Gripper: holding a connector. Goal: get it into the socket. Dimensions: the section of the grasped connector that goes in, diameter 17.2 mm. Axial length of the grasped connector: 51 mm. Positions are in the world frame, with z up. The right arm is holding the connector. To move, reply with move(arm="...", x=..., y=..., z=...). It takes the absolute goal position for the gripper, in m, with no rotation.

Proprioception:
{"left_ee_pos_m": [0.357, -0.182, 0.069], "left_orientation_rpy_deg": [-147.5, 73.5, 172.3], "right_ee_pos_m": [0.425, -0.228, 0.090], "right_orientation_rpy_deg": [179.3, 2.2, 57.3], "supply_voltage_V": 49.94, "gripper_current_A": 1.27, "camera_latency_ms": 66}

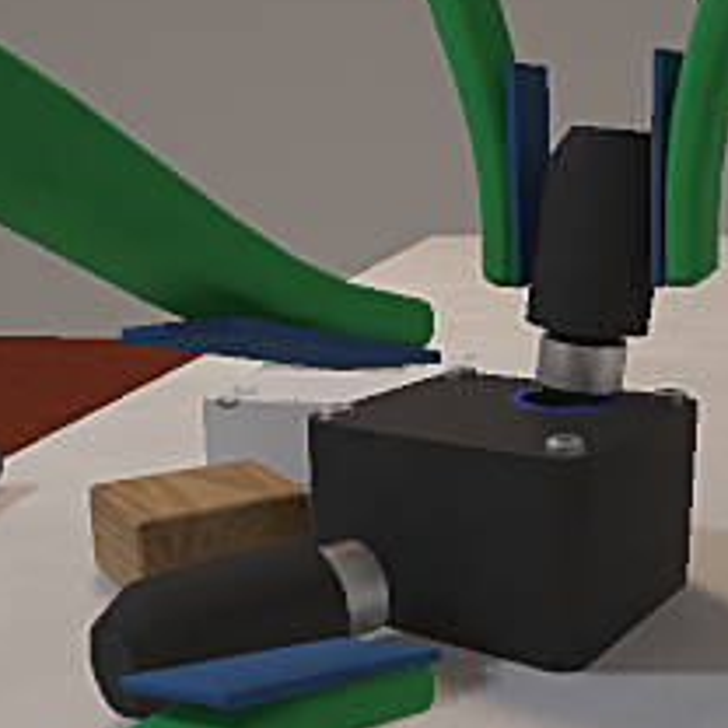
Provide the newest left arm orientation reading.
[-147.5, 73.5, 172.3]

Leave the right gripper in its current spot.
move(arm="right", x=0.425, y=-0.228, z=0.090)
